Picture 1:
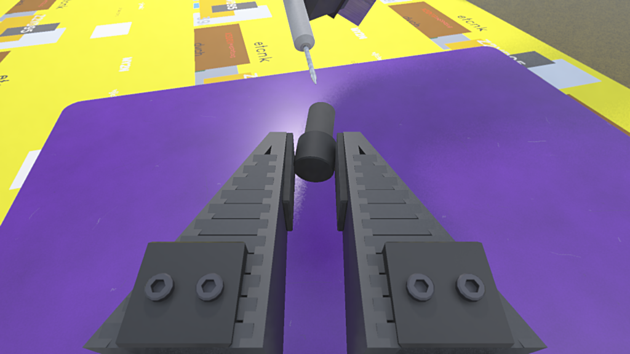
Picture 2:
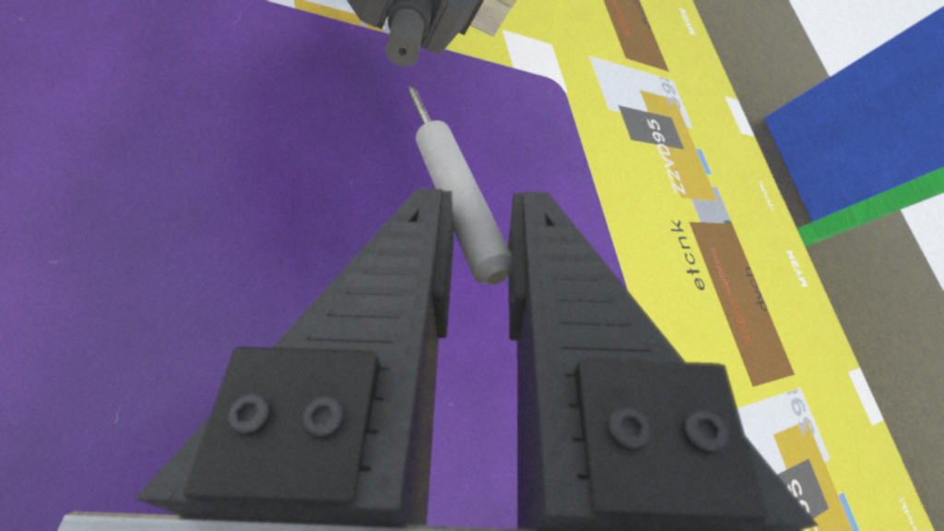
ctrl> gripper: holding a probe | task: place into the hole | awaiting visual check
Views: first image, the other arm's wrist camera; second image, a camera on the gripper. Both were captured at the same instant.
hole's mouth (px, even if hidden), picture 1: [321, 112]
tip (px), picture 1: [315, 84]
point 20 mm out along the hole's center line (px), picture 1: [327, 74]
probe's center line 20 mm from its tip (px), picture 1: [304, 43]
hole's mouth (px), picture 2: [402, 51]
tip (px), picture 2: [410, 85]
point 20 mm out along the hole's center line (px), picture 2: [392, 98]
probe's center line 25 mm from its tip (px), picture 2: [439, 149]
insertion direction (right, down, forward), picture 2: [0.04, -0.81, 0.59]
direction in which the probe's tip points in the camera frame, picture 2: [-0.33, -0.76, 0.56]
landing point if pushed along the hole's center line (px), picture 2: [415, 56]
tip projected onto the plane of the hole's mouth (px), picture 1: [311, 110]
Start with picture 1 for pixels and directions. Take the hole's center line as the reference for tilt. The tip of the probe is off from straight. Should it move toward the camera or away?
toward
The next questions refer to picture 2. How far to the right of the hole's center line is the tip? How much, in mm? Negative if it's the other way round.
+3.6
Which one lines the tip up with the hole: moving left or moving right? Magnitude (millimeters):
3.6 mm left
